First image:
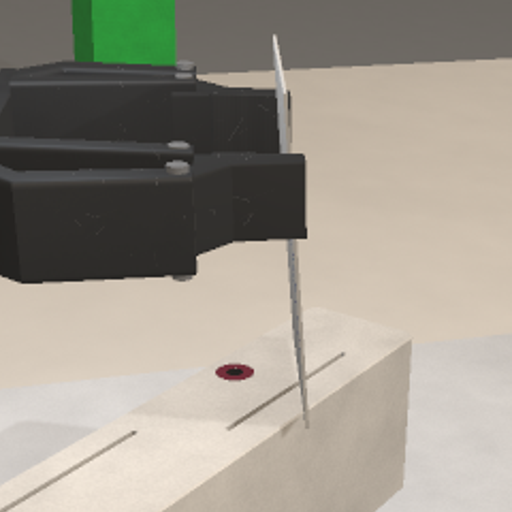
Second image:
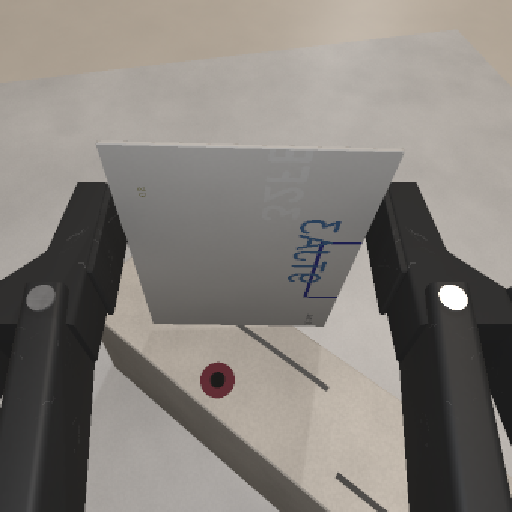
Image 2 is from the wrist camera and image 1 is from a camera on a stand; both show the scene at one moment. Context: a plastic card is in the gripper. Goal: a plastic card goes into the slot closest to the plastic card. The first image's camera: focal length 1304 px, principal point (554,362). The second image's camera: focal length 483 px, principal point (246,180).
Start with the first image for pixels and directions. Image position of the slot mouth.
(289,388)
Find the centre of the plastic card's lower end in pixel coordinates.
(300,379)
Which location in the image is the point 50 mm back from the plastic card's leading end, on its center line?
(288,203)
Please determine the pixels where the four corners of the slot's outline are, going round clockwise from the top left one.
(226,427), (340,353), (345,354), (231,429)
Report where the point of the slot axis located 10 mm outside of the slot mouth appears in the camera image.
(290,354)
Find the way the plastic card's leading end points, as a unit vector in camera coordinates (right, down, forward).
[-0.03, 0.89, 0.46]
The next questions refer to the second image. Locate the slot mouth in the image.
(252,334)
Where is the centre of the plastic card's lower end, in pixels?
(239,324)
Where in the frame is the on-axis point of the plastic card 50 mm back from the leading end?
(244,246)
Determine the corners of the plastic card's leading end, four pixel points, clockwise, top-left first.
(158,321), (319,323), (319,326), (157,324)
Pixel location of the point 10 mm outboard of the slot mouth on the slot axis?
(253,320)
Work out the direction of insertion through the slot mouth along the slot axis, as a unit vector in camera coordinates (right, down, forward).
[-0.02, 0.66, 0.75]
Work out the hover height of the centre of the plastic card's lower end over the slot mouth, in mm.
1 mm
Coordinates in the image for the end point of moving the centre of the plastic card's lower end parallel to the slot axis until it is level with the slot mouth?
(239,325)
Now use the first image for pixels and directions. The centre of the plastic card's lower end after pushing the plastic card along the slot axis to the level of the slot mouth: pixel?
(300,381)
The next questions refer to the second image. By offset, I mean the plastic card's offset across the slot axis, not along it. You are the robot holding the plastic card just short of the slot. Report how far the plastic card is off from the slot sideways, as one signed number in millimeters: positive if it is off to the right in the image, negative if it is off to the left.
-4 mm
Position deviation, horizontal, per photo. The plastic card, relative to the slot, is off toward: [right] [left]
Left
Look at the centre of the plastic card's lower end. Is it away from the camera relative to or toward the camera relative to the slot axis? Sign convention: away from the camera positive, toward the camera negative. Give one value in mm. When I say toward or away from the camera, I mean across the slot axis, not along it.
3
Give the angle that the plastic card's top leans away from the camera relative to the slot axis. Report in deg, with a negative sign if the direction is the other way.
-4
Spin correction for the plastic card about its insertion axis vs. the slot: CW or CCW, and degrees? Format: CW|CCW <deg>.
CW 37
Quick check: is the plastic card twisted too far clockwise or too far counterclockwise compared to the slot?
counterclockwise
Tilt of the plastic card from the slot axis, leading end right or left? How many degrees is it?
left, 1 degree
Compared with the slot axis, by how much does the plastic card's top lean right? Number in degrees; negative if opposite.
1
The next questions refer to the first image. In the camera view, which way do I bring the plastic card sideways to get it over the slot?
To the left
